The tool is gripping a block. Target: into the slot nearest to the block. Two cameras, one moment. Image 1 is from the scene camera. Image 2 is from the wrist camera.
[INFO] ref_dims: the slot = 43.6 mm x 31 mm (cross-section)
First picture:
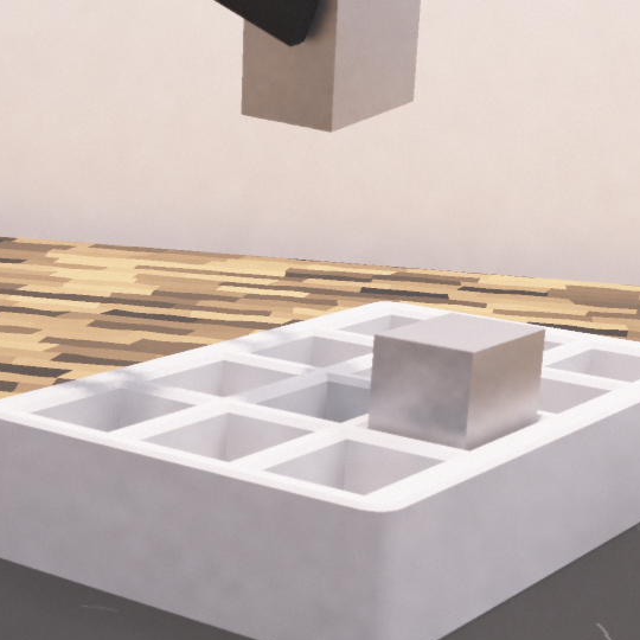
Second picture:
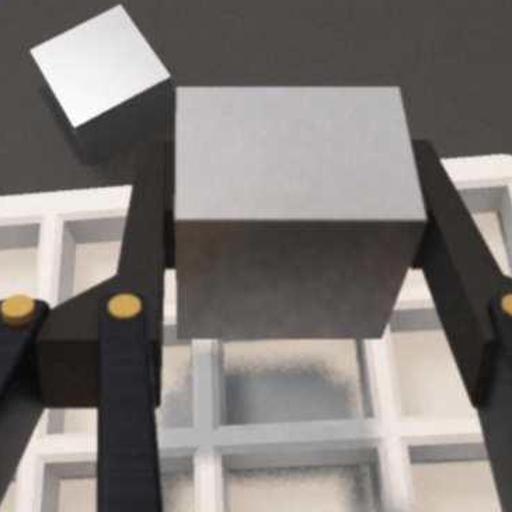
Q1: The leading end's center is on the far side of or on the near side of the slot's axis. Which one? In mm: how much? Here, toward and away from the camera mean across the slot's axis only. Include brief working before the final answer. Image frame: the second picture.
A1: The second picture: leading end at (274, 275), slot at (291, 365)
The first picture: leading end at (328, 108), slot at (332, 396)
Let g be the gap along the axis, d the offset away from the second picture's camera, and s the offset to the right in the second picture
s ≈ -0.7 mm
In the second picture it looks 18.5 mm out along the axis: 0.31 g + 0.95 d = 18.5
In the first picture it looks 79.0 mm out along the axis: 0.97 g - 0.11 d - 0.22 s = 79.0
Solving: g = 80.5 mm, d = -6.8 mm
Final answer: near side, 6.8 mm

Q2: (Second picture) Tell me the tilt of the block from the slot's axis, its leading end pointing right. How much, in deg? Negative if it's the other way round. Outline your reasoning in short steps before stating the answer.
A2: Leading end at (274, 275)
30 mm back along its center line: (286, 197)
If it were straight, that would be at (263, 210)
The difference has a component of 25.1 px right
At about 5.35 px/mm, that's 25.1 / 5.35 = 4.7 mm
Its rear end leans asin(4.7 / 30) = 9° that way, so its leading end points left
Final answer: -9

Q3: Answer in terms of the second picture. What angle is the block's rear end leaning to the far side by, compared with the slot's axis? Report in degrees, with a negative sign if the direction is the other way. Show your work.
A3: Leading end at (274, 275)
30 mm back along its center line: (286, 197)
If it were straight, that would be at (263, 210)
The difference has a component of 10.2 px to the far side
At about 4.74 px/mm, that's 10.2 / 4.74 = 2.2 mm
Its rear end leans asin(2.2 / 30) = 4° that way, so its leading end points to the near side
Final answer: +4
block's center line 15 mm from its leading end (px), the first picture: (331, 53)
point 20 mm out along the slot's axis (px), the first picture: (337, 327)
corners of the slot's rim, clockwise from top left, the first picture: (244, 400), (328, 374), (418, 392), (338, 420)
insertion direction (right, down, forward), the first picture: [-0.03, 0.96, 0.28]
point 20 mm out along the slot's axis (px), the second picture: (288, 341)
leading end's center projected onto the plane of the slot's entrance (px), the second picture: (293, 390)
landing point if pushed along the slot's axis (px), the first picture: (312, 391)
